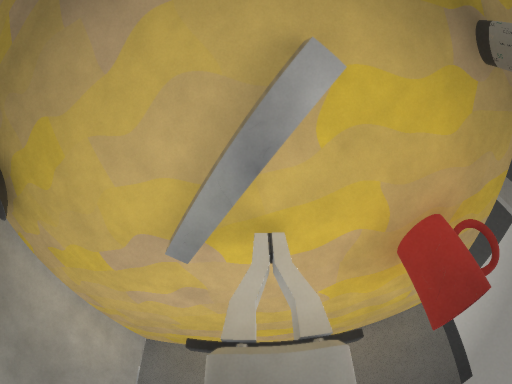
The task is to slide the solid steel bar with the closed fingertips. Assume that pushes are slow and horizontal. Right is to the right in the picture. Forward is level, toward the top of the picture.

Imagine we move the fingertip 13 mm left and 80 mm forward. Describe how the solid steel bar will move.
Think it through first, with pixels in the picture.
The push goes from (269, 238) to (249, 134).
In the picture, it goes mostly up.
The center of mass is at (228, 178).
The push's line passes right of the center of mass.
Pushing up, right of the center of mass, turns it counterclockwise.
Answer: It slides, and turns counterclockwise by about 15° (seen from above).
